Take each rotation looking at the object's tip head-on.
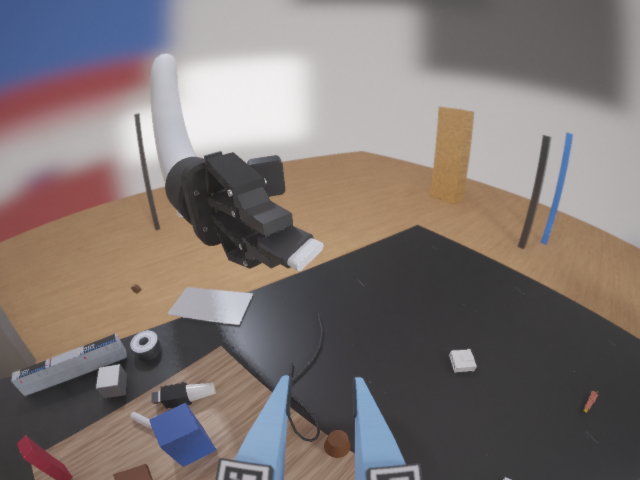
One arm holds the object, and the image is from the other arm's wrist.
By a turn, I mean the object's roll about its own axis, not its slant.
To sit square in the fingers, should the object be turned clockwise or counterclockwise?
Clockwise
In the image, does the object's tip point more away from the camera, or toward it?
Toward
